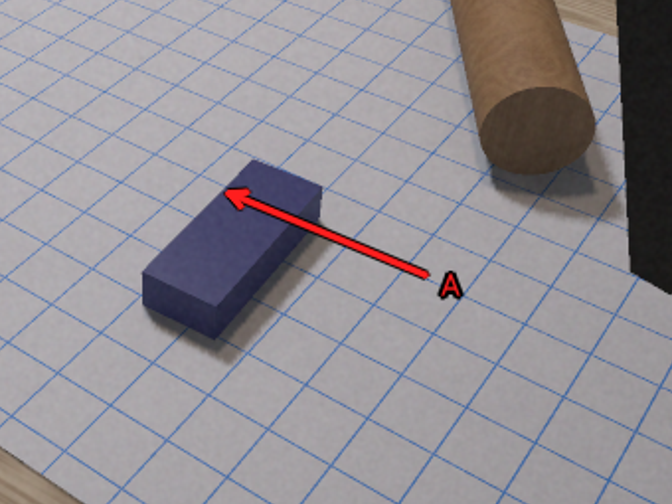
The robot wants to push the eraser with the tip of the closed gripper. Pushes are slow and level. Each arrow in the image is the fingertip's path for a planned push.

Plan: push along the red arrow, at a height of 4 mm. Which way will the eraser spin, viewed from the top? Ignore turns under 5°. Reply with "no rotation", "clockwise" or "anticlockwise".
anticlockwise
